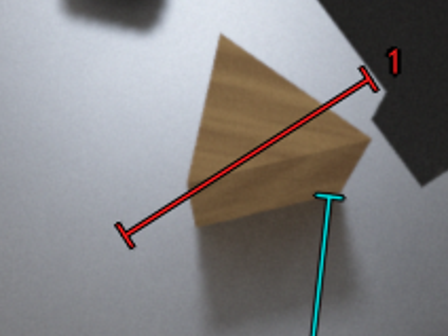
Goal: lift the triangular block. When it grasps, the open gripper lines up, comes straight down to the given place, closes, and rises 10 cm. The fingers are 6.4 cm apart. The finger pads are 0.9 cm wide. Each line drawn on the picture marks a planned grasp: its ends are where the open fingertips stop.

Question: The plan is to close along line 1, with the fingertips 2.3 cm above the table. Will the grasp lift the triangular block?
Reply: Yes
